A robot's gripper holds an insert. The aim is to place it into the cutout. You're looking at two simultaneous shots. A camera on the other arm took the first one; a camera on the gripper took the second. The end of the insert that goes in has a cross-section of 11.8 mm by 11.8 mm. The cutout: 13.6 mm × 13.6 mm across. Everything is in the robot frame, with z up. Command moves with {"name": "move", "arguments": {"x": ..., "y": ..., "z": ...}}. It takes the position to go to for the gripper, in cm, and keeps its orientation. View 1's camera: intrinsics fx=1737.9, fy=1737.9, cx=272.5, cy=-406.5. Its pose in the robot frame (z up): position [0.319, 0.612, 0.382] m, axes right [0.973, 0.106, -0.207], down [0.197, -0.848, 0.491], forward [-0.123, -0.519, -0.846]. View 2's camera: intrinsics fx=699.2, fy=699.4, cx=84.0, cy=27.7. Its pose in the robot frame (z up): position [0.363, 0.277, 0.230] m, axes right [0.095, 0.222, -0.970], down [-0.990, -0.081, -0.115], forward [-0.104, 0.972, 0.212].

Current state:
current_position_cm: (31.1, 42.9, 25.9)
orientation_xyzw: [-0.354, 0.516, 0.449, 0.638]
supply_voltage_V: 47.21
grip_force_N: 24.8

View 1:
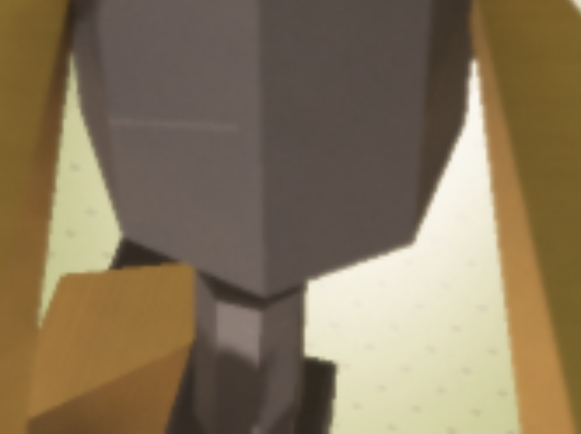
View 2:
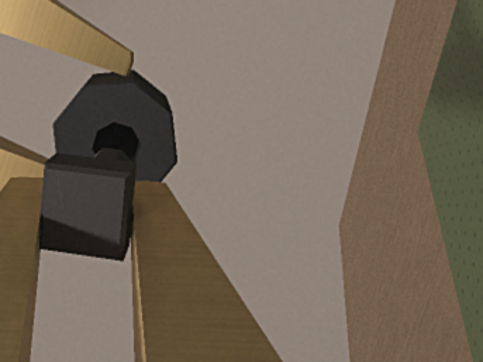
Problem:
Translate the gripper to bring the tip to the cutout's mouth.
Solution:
{"name": "move", "arguments": {"x": 31.0, "y": 45.5, "z": 26.2}}
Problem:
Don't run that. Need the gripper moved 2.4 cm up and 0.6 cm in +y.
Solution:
{"name": "move", "arguments": {"x": 31.1, "y": 43.5, "z": 28.3}}
